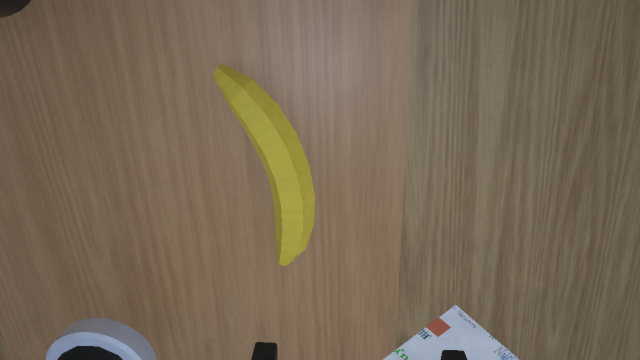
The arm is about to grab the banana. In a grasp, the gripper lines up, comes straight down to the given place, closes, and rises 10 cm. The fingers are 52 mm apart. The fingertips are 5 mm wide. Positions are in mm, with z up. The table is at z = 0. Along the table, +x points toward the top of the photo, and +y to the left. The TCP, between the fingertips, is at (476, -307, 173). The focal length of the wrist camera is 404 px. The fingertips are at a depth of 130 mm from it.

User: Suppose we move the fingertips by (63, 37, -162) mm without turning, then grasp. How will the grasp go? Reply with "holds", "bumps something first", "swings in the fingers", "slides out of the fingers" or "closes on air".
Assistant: bumps something first

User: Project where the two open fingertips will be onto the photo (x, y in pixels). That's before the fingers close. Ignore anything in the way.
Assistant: (251, 81) and (332, 83)

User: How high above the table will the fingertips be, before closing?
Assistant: 11 mm
